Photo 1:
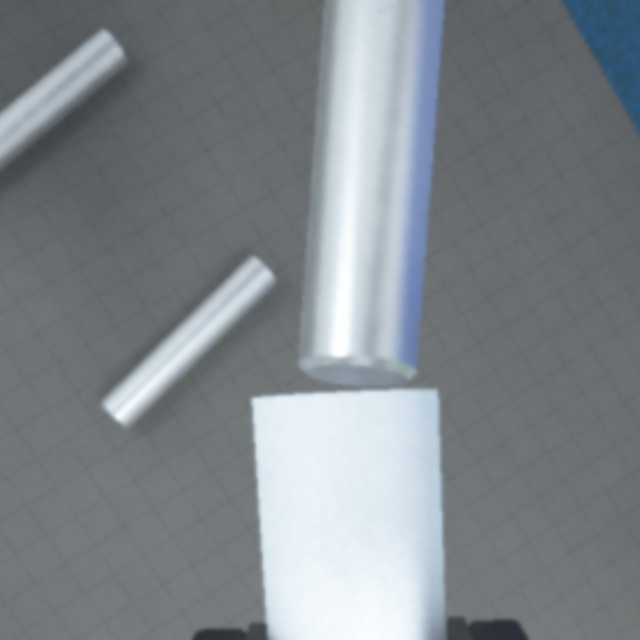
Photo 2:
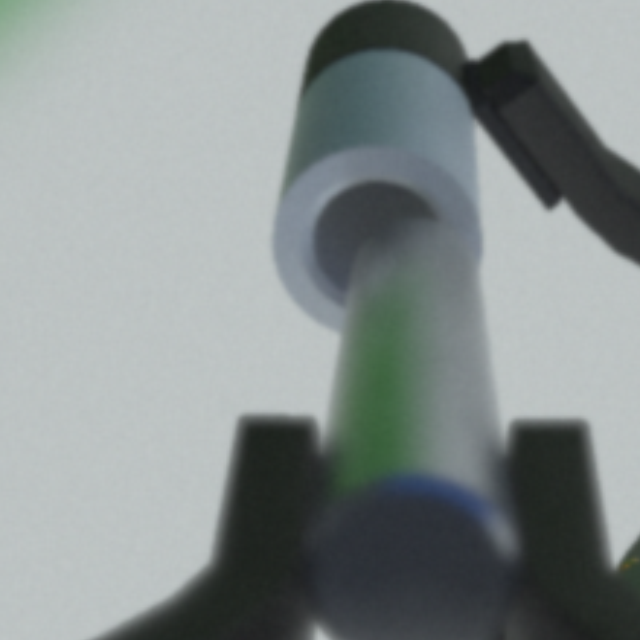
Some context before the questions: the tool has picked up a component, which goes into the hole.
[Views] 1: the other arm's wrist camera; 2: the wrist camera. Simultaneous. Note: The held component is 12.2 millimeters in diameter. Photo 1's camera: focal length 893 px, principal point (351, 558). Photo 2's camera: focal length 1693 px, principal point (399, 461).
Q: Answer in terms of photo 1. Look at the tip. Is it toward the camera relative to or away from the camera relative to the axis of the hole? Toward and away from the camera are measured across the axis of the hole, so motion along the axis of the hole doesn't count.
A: Toward
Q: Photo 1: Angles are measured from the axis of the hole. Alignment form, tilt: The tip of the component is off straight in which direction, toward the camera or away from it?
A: The tip is off straight by 9.1° toward the camera.
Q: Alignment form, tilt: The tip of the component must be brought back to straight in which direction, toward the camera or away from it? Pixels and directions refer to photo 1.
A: The tip must be brought back 9.1° away from the camera.
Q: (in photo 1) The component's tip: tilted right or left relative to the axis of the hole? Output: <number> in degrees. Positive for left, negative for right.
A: 6.9
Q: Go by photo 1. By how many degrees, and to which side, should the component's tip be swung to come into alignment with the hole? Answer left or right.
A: 6.9 degrees, right
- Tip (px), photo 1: (356, 376)
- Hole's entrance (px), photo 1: (345, 394)
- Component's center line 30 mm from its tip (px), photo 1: (378, 84)
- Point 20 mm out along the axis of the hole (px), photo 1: (336, 199)
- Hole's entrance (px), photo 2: (377, 246)
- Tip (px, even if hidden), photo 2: (415, 280)
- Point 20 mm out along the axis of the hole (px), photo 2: (371, 343)
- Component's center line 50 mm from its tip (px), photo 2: (413, 458)
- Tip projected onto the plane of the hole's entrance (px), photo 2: (415, 272)
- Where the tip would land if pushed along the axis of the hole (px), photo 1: (357, 392)
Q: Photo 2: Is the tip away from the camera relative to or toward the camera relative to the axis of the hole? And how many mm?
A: Away, 2.5 mm
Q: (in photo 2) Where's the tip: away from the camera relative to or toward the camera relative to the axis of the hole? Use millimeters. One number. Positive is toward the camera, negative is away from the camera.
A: -2.5
